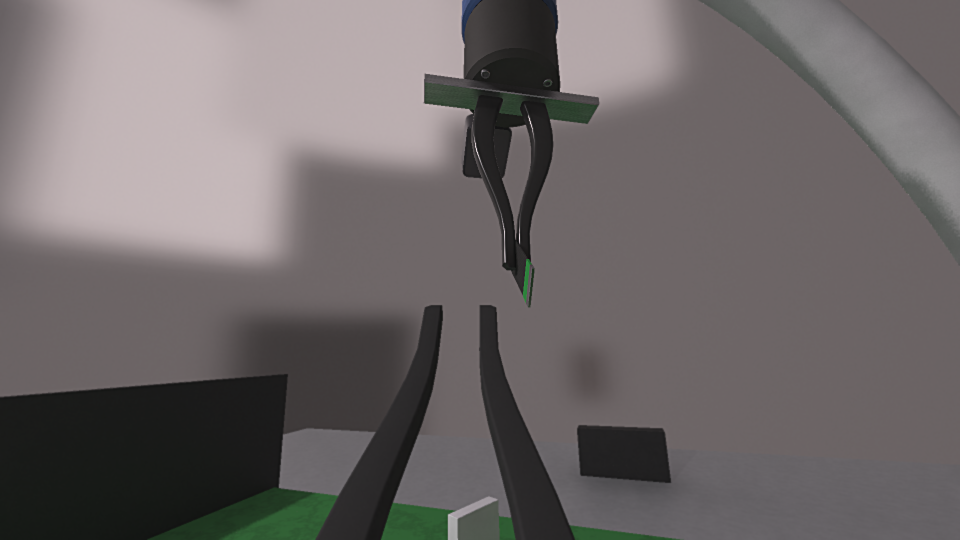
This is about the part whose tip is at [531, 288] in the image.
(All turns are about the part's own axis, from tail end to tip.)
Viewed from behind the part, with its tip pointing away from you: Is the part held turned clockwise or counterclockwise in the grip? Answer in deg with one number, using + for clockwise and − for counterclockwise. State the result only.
4

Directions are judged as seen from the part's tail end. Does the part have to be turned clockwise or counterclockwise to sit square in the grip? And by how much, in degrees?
4° counterclockwise
